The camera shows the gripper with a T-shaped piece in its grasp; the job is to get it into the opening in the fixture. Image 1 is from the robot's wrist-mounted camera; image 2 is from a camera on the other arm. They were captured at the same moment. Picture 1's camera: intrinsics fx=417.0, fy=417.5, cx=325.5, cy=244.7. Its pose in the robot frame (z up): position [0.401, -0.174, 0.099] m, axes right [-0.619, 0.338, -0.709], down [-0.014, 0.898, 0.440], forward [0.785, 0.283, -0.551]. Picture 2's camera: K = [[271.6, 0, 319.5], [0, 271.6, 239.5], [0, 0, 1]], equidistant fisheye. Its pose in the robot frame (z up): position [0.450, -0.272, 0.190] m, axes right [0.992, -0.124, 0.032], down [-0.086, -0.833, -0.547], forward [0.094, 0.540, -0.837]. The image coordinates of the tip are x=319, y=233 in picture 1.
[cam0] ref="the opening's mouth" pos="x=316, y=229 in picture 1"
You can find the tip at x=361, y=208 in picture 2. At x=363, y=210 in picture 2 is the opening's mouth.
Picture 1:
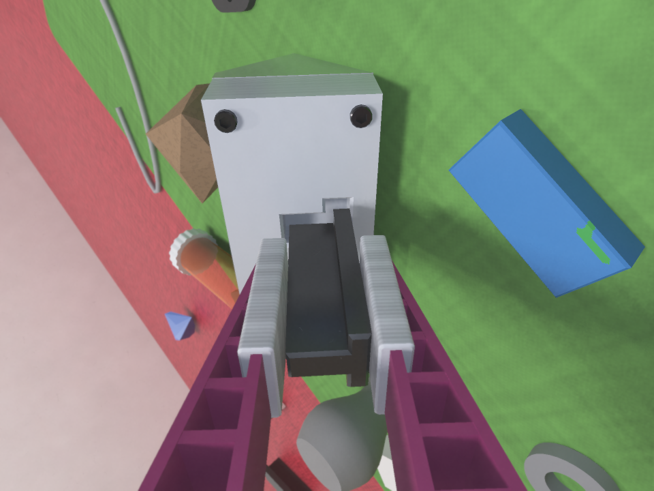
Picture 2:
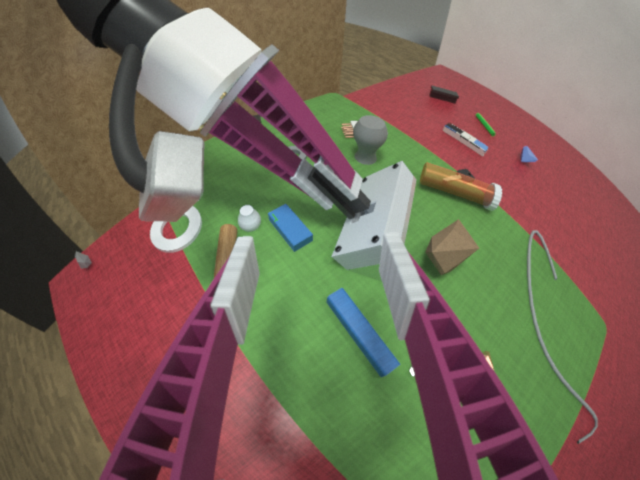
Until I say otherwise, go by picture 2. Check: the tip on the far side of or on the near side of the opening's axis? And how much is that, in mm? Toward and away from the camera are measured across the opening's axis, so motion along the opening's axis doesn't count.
far side, 0.6 mm
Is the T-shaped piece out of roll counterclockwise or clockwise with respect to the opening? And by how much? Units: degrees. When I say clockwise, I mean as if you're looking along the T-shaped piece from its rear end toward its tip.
0 degrees
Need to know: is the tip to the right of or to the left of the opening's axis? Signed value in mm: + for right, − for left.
-0.6
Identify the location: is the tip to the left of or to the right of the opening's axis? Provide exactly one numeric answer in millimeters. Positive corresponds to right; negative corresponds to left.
-0.6
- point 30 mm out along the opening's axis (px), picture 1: x=320, y=296
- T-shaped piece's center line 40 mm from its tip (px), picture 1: x=326, y=331
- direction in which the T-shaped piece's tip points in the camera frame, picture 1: [-0.05, -0.61, 0.79]
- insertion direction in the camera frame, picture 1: [-0.05, -0.61, 0.79]
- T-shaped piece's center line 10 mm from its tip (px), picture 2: x=353, y=200
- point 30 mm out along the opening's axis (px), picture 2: x=339, y=184
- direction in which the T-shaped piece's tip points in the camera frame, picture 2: [0.68, 0.59, 0.44]
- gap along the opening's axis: 1.9 mm
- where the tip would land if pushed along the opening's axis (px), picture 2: x=363, y=210
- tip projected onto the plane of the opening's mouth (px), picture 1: x=319, y=229
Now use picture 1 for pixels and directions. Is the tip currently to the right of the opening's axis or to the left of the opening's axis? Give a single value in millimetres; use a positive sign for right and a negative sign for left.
0.8
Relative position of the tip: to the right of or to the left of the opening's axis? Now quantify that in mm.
right, 0.8 mm
